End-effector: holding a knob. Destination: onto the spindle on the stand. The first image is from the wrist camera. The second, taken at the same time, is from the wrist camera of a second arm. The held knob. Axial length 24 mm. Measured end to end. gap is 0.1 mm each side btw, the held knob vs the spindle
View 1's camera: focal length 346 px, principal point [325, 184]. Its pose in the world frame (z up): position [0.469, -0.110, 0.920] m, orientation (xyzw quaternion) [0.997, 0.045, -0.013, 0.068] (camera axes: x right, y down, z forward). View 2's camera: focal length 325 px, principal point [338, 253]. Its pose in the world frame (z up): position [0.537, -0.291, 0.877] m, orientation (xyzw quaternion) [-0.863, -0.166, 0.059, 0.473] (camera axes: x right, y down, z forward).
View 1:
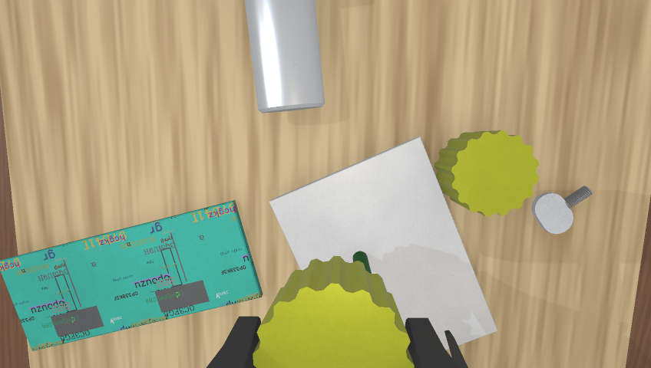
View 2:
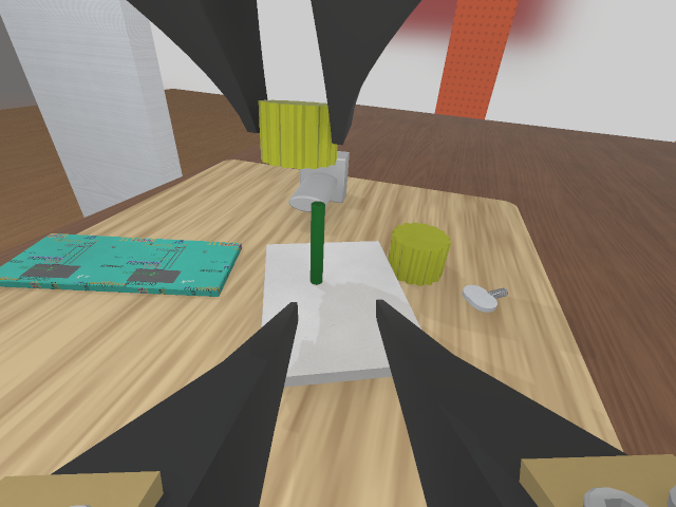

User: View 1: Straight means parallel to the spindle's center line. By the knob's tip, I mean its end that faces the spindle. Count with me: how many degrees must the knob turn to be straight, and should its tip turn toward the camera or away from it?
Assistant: 6 degrees, toward the camera.

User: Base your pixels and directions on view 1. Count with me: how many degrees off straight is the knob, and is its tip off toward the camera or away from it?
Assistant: 6 degrees, away from the camera.

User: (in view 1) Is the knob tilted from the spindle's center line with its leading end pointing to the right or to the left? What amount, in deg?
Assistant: 1° right

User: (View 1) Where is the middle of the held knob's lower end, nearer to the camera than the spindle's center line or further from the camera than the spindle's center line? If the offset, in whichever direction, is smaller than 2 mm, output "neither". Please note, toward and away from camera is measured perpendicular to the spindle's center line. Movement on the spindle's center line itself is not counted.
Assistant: nearer

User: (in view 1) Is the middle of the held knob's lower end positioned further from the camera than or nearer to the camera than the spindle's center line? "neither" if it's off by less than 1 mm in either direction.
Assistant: nearer
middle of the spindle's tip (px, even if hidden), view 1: [369, 306]
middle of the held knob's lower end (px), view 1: [334, 316]
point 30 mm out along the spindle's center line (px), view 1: [381, 366]
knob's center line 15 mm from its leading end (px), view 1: [333, 343]
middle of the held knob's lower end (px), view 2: [299, 160]
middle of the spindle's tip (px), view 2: [318, 203]
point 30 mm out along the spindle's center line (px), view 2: [319, 136]
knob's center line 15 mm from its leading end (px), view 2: [299, 125]
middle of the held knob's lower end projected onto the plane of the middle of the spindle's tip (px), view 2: [299, 195]
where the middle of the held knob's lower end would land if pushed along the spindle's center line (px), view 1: [335, 289]

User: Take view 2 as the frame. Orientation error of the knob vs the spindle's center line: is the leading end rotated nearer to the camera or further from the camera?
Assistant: nearer

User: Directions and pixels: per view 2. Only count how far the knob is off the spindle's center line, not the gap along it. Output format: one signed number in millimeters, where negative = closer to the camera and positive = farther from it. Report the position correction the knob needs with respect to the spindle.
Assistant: -8.8

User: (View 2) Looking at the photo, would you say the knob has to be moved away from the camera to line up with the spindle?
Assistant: No
